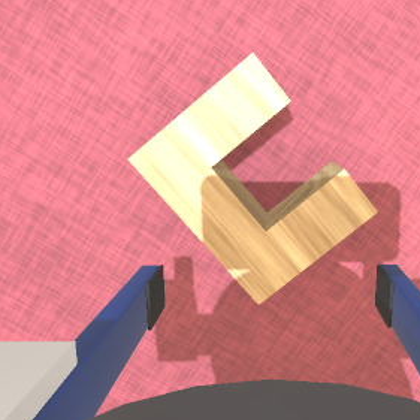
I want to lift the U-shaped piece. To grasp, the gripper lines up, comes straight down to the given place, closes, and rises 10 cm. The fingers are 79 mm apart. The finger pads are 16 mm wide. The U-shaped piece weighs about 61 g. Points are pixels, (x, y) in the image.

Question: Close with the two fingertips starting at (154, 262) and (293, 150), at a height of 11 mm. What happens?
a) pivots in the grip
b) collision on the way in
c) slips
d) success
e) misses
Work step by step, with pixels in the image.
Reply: Way in: clear.
The fingers overlap it by 19 mm from their tips.
Width at the pads: 21 mm
Once gripped, the pads press on it head-on.
Weight: about 61 g
Center of mass: (250, 186), 15 mm horizontally from the middle of where it's gripped
The pads can hold that.
Answer: d
